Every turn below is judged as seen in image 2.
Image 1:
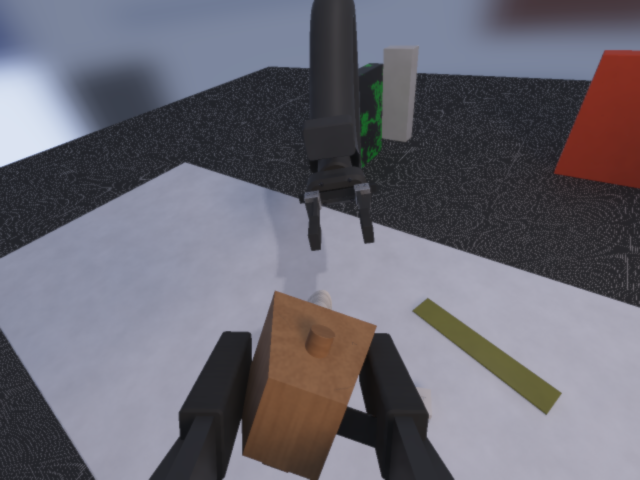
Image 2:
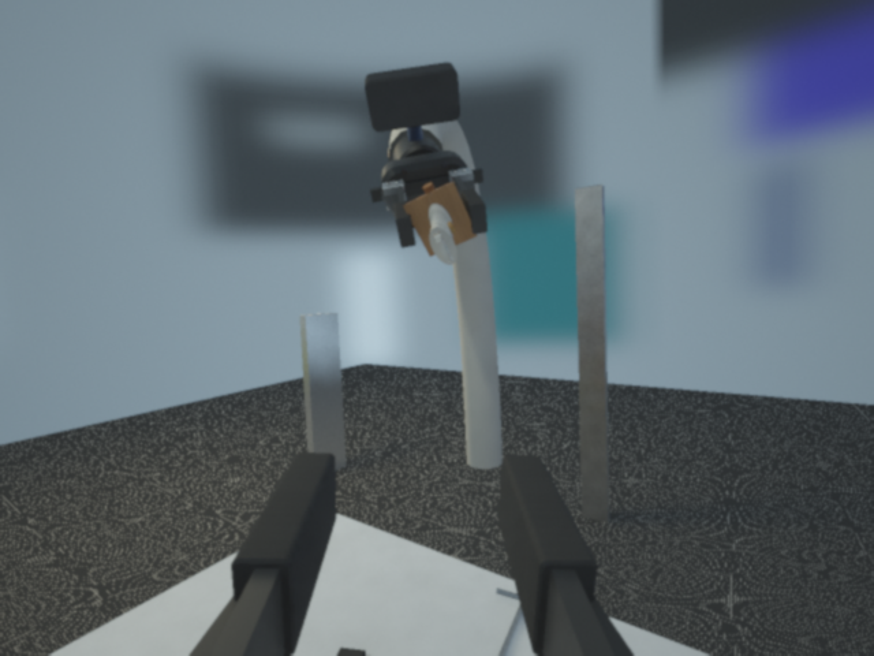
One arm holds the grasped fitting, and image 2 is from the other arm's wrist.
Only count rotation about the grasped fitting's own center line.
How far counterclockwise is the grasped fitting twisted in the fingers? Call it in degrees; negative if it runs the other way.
17
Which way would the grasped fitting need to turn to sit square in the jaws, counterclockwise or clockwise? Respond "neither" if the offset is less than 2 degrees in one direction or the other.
Clockwise
